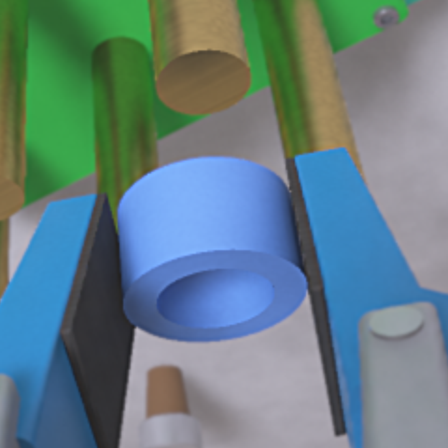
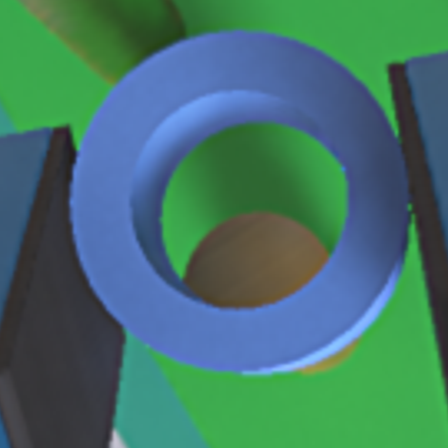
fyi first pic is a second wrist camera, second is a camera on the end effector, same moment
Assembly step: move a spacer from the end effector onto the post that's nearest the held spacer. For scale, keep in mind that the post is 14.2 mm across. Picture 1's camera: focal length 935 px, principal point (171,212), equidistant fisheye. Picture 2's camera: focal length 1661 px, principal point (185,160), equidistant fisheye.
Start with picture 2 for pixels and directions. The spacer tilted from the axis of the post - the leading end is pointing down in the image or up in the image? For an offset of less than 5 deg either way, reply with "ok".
ok
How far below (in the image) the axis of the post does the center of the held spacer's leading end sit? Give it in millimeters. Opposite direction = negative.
-4.6
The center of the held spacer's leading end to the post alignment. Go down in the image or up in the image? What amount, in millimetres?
down, 4.6 mm
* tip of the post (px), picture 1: (203,83)
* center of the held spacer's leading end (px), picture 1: (204,209)
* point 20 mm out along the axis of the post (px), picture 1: (219,192)
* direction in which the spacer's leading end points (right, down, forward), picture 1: [-0.08, -0.82, 0.57]
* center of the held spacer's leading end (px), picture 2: (258,219)
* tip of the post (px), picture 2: (258,290)
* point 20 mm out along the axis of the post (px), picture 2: (233,276)
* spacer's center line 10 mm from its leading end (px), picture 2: (244,205)
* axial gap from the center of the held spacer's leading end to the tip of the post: 19.5 mm
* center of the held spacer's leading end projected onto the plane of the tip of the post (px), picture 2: (279,239)
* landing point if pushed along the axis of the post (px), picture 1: (191,105)
